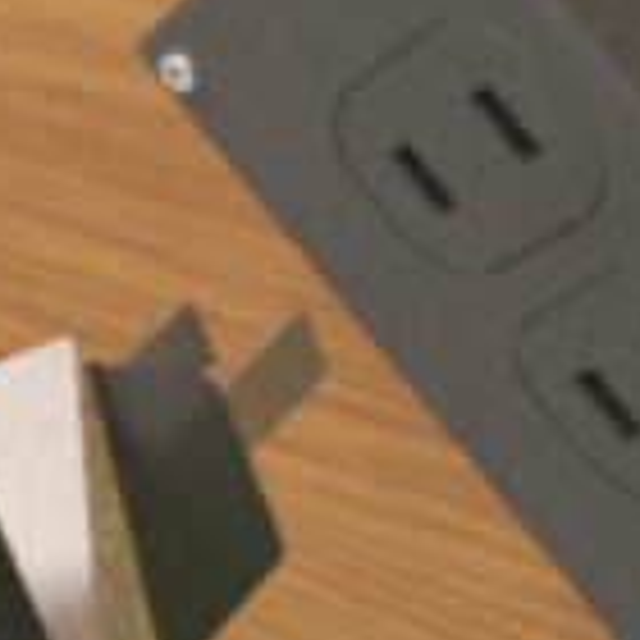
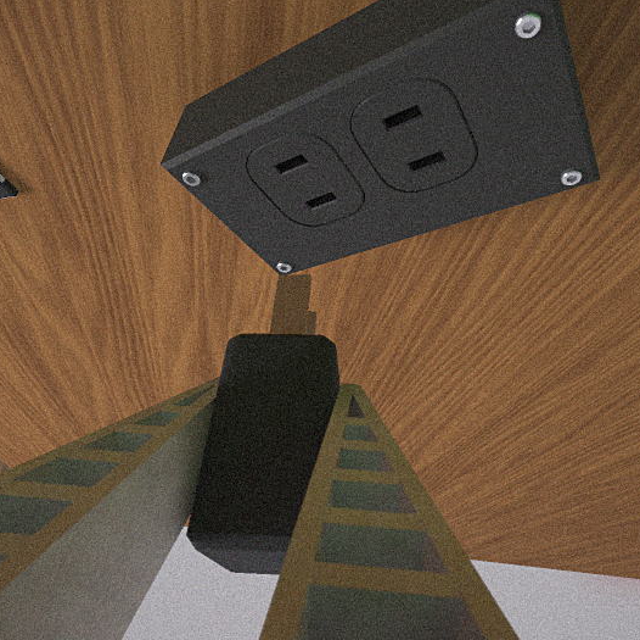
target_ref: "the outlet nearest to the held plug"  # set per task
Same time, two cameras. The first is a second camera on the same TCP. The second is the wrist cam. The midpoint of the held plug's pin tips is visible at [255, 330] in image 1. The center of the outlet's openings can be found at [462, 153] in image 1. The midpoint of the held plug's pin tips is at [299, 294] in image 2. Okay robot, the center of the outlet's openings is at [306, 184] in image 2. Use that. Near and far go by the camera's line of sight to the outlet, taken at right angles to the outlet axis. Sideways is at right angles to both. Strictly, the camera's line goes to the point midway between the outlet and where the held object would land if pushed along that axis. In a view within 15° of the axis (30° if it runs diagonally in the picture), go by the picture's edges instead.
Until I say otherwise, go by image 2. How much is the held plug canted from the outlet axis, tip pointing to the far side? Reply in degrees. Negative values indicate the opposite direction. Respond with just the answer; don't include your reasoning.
1

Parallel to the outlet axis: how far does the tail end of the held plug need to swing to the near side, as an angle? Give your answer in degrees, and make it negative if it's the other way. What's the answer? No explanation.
-1

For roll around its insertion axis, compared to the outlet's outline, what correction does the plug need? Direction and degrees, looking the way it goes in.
Counterclockwise 28°

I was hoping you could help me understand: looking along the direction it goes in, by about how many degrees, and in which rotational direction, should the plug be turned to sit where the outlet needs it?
28° counterclockwise

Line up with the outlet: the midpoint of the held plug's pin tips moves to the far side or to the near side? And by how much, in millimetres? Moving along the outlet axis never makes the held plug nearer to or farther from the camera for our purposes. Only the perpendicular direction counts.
Near side, 3.2 mm

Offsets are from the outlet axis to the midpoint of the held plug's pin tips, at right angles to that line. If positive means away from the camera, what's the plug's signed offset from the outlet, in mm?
+3.2 mm
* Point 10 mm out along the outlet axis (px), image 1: [403, 207]
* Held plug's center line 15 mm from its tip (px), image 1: [150, 435]
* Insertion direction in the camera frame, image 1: [0.65, -0.47, 0.60]
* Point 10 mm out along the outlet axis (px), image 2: [301, 215]
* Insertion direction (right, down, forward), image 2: [0.07, -0.80, 0.59]
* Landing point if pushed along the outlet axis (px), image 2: [314, 195]
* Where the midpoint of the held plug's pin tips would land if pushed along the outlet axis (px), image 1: [435, 166]
